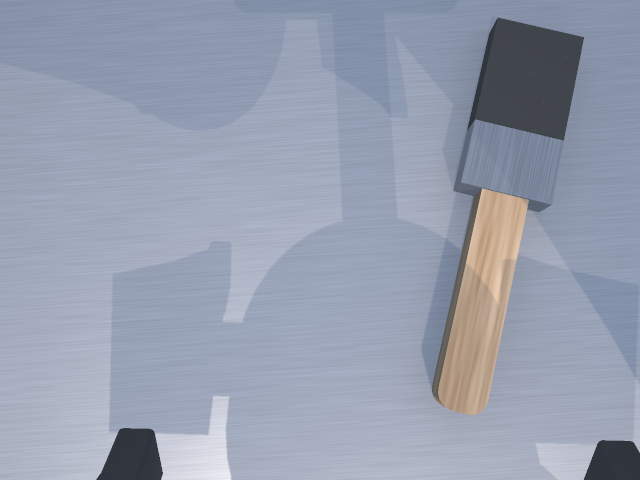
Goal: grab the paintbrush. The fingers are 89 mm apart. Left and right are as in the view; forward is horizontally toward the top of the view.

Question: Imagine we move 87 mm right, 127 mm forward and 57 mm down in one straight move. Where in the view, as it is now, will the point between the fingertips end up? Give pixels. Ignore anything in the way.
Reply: (605, 36)

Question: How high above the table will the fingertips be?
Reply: 39 mm

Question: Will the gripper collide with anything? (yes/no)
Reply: no
